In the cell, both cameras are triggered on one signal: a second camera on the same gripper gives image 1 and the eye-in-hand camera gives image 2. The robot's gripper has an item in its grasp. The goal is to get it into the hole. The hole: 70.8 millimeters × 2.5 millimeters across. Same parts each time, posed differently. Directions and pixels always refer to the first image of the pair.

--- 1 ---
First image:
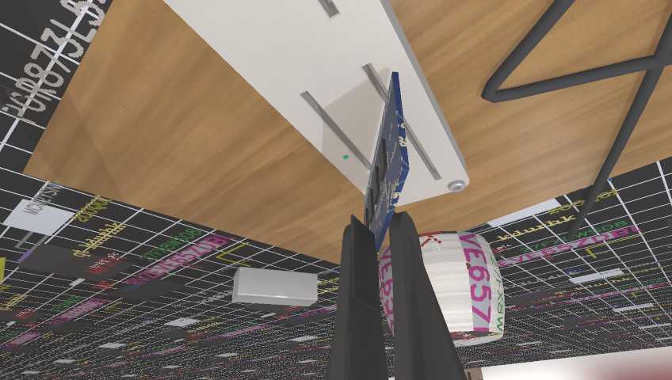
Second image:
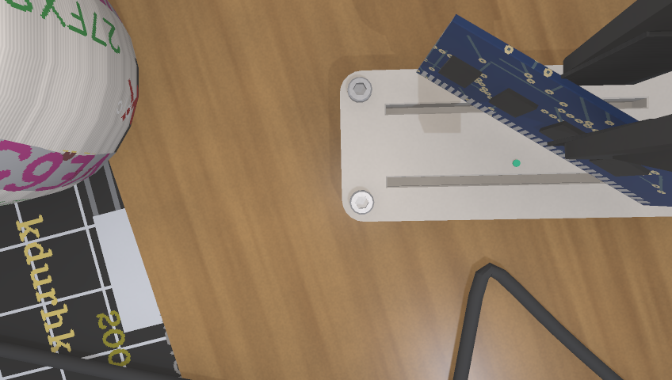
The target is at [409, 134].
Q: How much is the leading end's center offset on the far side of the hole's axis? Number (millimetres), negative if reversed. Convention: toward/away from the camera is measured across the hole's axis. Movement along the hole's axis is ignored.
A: 0.9

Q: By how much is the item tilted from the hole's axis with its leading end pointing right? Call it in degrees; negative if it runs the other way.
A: 2

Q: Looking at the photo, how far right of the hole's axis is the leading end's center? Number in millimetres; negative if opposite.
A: -11.5

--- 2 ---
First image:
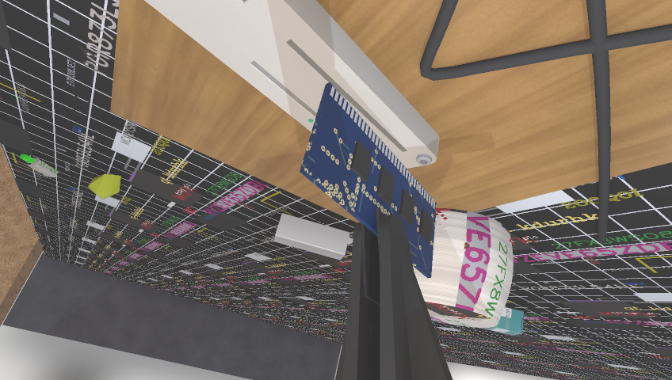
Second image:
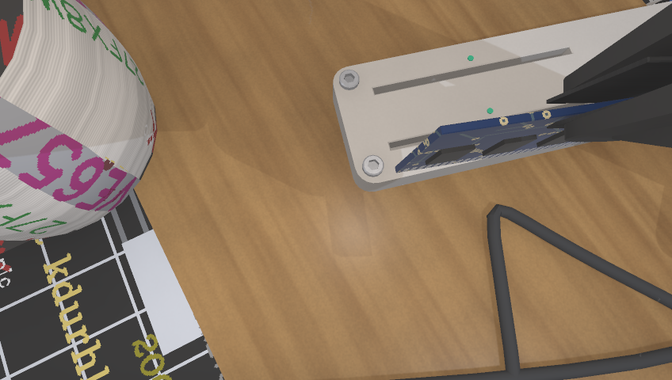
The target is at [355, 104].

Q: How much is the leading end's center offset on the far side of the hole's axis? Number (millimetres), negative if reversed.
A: -6.3

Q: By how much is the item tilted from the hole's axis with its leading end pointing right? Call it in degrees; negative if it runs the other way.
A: -2

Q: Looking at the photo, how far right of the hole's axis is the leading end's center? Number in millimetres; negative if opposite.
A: 16.2

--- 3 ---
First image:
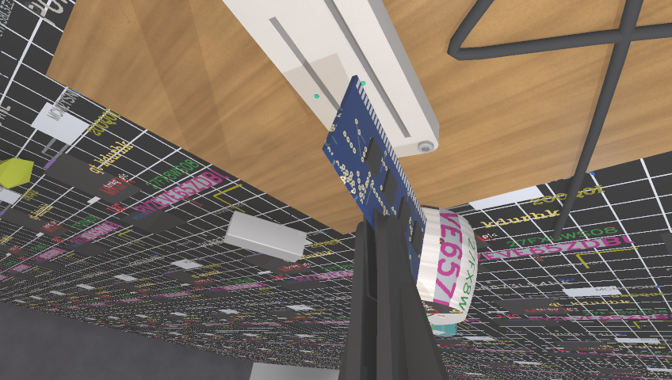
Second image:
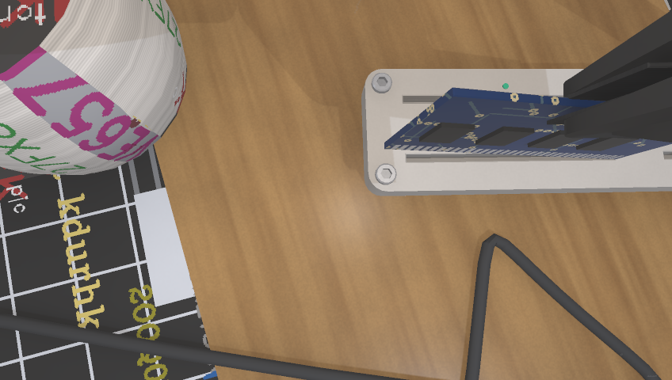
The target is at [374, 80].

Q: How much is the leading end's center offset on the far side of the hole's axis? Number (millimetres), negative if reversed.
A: 10.5

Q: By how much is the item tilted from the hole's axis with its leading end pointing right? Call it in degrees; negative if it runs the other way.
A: 6

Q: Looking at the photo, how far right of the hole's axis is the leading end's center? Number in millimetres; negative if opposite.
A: 10.8
